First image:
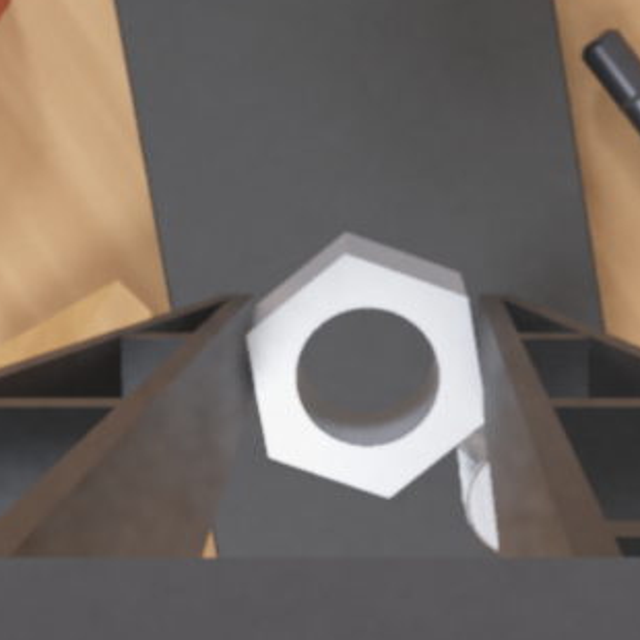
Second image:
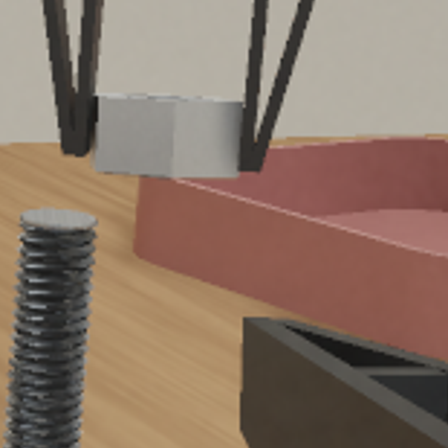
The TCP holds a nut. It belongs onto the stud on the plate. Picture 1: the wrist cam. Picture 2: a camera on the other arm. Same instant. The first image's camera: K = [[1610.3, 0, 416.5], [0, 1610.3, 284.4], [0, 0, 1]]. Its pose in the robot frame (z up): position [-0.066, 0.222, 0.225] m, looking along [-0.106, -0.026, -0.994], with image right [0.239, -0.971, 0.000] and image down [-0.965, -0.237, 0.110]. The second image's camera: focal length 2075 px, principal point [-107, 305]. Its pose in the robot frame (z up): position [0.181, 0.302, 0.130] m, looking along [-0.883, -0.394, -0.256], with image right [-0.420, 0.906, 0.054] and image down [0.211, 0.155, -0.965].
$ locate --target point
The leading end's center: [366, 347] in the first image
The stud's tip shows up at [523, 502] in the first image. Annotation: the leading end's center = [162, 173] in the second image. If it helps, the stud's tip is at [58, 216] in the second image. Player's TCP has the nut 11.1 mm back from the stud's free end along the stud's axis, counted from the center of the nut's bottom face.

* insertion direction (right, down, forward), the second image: [-0.05, 0.97, 0.26]
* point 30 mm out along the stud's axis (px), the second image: [74, 11]
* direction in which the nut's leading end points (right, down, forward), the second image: [-0.04, 0.99, 0.14]
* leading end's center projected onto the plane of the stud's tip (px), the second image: [155, 252]
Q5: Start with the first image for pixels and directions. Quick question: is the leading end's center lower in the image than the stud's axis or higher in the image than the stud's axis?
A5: higher
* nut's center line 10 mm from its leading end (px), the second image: [166, 99]
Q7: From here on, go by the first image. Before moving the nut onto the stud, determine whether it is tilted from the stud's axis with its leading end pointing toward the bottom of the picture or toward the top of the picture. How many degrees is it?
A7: 7° up
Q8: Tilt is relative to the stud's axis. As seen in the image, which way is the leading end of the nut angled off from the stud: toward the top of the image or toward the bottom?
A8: top
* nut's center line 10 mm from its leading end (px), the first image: [367, 377]
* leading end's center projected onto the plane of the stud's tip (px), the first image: [370, 330]
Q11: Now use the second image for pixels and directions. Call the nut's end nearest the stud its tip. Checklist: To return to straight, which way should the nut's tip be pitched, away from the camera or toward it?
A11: The tip should be pitched 7° away from the camera.
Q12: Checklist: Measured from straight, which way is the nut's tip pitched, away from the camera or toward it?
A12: The tip is pitched 7° toward the camera.
